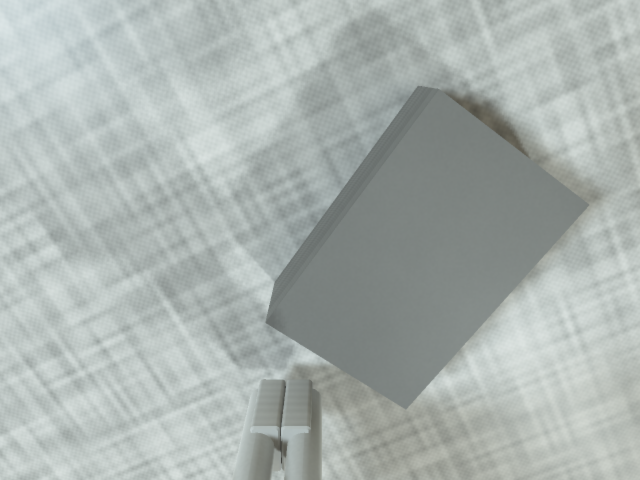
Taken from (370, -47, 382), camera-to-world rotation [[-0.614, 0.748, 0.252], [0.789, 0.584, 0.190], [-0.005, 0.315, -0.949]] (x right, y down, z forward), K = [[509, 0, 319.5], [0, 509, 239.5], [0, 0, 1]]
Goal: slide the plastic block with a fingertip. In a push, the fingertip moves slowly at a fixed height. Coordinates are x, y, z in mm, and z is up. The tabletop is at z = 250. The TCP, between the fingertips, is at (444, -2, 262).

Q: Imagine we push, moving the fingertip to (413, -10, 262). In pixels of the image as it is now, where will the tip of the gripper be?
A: (333, 300)

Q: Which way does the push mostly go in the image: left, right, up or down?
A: up

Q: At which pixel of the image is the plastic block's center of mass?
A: (411, 248)

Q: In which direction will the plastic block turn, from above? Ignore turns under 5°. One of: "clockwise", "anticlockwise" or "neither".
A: clockwise

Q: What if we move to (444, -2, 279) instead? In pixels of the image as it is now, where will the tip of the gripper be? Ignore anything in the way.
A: (281, 442)

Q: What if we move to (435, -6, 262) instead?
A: (294, 369)
